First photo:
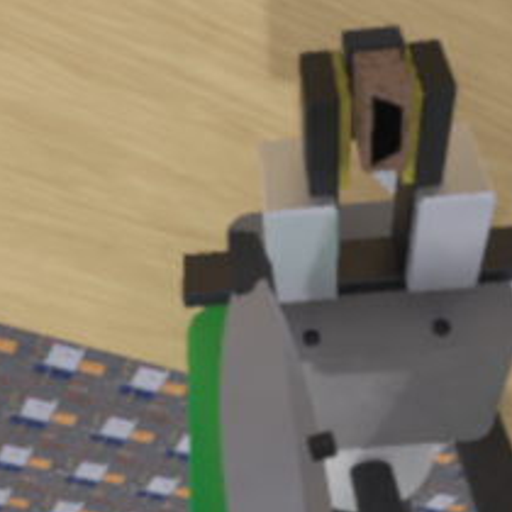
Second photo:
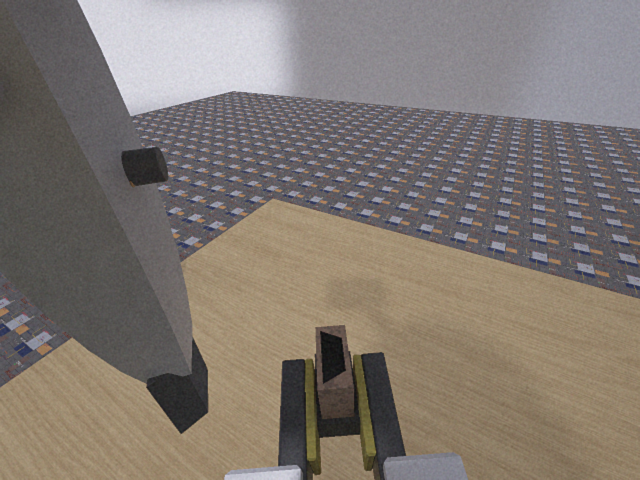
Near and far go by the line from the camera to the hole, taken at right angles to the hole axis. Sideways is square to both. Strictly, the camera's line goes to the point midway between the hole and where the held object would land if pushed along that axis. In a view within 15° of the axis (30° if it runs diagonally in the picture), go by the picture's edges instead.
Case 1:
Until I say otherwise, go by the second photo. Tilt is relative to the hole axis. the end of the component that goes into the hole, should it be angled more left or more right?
right
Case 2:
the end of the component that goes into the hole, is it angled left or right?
left
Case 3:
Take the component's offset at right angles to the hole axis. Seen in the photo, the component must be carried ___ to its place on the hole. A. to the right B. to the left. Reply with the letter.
A
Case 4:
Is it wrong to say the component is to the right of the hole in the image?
Yes
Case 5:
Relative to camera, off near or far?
Near
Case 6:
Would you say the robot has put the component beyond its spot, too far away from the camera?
No
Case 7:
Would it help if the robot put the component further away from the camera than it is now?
Yes
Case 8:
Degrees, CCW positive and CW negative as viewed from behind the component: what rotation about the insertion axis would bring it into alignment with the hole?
-15°
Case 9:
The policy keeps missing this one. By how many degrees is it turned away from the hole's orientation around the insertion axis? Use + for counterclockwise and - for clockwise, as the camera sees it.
15°
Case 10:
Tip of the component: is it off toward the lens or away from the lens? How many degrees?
Away from the lens, 2°
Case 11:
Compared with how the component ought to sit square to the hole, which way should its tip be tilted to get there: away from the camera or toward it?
Toward it
